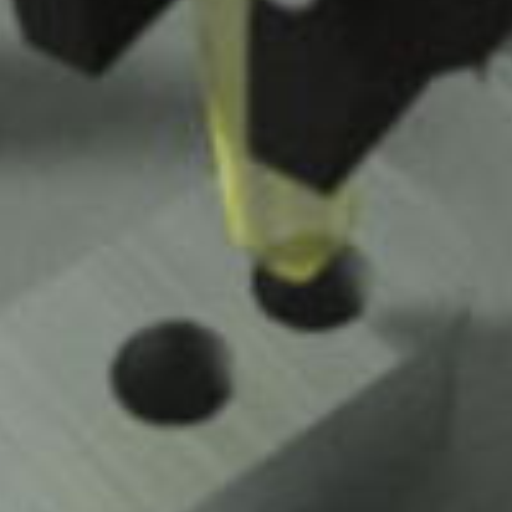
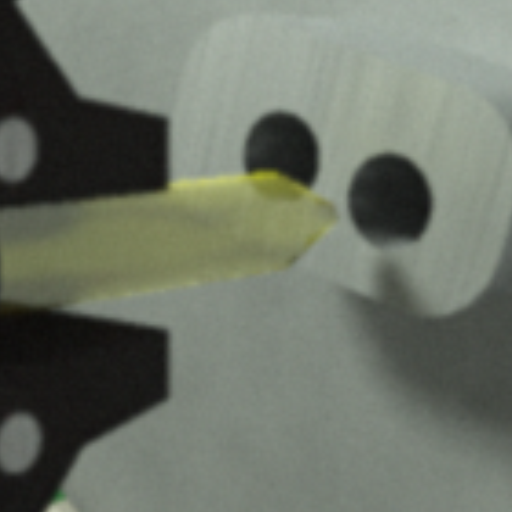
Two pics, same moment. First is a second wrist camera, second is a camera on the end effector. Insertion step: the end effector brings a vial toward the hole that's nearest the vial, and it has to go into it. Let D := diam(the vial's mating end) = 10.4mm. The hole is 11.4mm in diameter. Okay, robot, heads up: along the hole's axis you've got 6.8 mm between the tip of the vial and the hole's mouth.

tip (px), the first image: (299, 269)
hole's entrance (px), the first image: (312, 281)
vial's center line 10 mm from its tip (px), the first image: (292, 208)
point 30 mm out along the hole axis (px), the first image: (320, 52)
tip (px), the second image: (329, 213)
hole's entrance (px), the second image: (389, 201)
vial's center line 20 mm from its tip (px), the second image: (200, 231)
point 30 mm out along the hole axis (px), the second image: (233, 228)
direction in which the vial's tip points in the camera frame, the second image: [0.73, -0.01, 0.69]
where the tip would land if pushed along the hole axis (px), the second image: (360, 208)
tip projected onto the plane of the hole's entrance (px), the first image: (298, 315)

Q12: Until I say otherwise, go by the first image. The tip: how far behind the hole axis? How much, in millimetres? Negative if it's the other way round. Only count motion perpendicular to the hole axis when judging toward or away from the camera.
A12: -3.8

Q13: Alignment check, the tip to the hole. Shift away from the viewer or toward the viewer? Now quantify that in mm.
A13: 3.8 mm away

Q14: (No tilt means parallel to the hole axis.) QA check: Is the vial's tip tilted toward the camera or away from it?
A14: The tip is tilted 7° away from the camera.

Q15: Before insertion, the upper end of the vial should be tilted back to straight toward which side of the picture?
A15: Right

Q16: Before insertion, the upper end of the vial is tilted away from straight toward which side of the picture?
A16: Left
